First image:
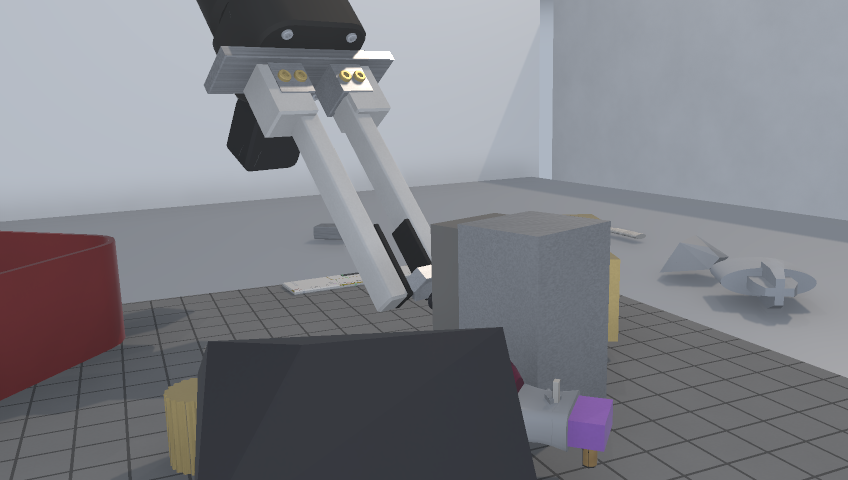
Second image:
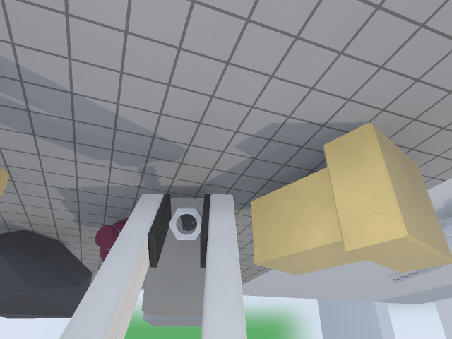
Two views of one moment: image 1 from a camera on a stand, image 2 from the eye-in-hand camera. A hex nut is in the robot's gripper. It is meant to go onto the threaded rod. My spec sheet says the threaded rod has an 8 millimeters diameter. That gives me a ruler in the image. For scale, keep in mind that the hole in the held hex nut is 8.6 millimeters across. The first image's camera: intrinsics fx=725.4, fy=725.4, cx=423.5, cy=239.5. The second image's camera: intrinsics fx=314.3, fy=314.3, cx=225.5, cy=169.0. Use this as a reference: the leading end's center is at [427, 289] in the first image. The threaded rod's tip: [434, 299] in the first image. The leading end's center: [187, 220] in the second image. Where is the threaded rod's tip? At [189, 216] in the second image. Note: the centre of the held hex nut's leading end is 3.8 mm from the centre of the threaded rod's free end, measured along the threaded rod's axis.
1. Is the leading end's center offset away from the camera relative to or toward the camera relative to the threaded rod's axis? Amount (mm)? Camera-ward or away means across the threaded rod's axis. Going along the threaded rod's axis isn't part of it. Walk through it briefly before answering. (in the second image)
The second image: leading end at [187, 220], threaded rod at [189, 216]
The first image: leading end at [427, 289], threaded rod at [434, 299]
Let g be the gap along the axis, d the offset away from the second image's camera, and s the offset to the right in the second image
s ≈ -0.9 mm
In the second image it looks -1.9 mm out along the axis: 0.4 g + 0.92 d + 0.01 s = -1.9
In the first image it looks 3.8 mm out along the axis: 0.7 g - 0.13 d - 0.7 s = 3.8
Solving: g = 3.8 mm, d = -3.7 mm
Answer: 3.7 mm toward

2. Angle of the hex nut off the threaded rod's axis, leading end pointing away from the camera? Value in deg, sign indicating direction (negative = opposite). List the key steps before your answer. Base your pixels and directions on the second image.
Leading end at [187, 220]
10 mm back along its center line: [185, 226]
If it were straight, that would be at [186, 211]
The difference has a component of 12.9 px toward the camera
At about 2.33 px/mm, that's 12.9 / 2.33 = 5.5 mm
Its back end leans asin(5.5 / 10) = 33° that way, so its leading end points away from the camera
Answer: 33
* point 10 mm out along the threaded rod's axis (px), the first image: [418, 295]
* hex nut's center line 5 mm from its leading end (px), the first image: [421, 280]
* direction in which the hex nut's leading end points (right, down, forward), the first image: [0.55, 0.66, -0.51]
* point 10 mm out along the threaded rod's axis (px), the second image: [187, 206]
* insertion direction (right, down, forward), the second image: [-0.03, 0.52, 0.85]
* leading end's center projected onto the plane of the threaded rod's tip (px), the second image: [188, 224]
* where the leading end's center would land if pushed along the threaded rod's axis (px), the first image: [434, 290]

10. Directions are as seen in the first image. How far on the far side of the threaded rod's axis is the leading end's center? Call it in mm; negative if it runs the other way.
-1.5

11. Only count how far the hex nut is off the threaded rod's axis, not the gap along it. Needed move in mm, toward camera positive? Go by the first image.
-1.5 mm
